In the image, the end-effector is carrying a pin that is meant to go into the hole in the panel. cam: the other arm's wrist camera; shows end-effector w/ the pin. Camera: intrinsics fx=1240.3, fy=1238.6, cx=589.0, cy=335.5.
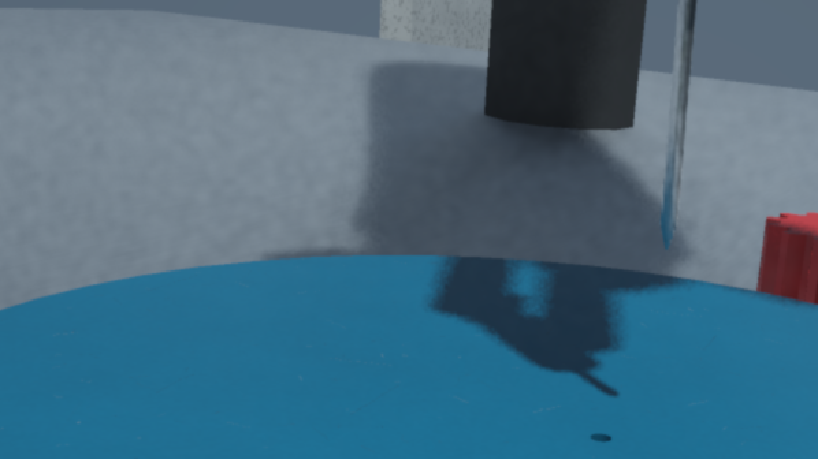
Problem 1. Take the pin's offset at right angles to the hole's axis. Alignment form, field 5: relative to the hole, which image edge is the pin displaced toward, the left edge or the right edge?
Right edge
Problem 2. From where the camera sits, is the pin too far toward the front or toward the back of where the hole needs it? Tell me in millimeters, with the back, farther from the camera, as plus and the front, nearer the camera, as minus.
+7 mm
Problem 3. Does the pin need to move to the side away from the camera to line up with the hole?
No
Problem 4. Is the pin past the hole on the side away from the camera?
Yes
